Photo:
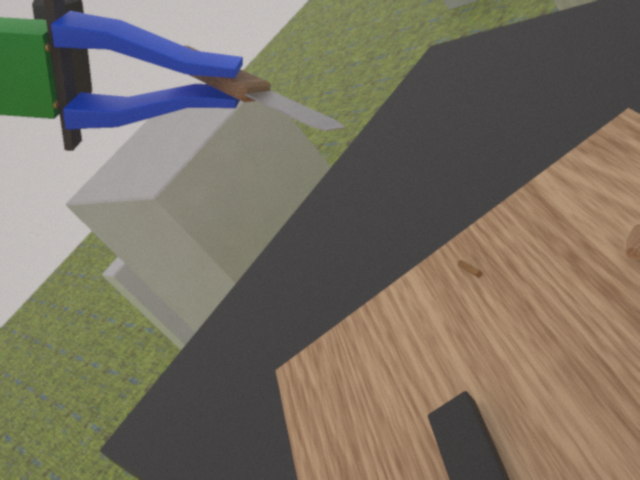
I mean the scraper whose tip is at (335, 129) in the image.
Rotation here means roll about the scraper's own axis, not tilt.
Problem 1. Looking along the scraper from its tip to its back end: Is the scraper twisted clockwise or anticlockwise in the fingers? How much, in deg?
9° clockwise
